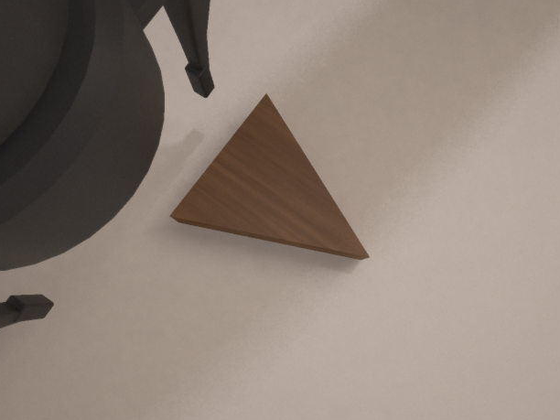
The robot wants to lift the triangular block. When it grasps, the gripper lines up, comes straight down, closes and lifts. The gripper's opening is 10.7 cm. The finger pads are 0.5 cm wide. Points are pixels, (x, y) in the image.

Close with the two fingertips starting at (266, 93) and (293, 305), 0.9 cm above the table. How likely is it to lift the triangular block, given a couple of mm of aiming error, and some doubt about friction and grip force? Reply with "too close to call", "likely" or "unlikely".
too close to call
